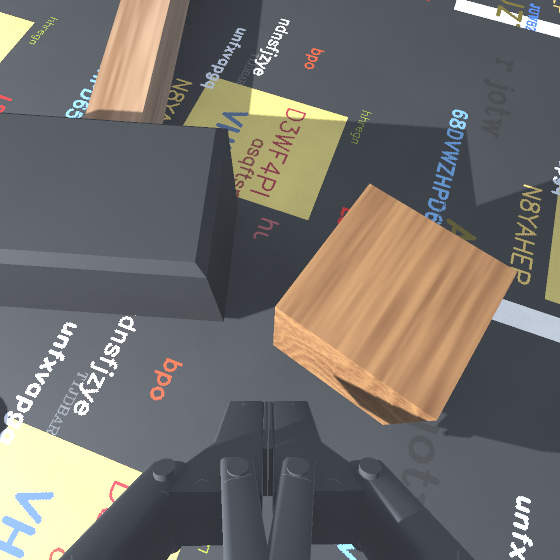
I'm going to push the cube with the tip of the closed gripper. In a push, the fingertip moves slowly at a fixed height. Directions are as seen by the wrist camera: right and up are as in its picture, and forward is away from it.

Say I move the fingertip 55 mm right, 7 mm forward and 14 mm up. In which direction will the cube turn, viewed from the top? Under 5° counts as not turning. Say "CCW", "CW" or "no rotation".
CCW

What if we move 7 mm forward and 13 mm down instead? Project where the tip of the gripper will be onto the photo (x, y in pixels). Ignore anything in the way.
(268, 459)
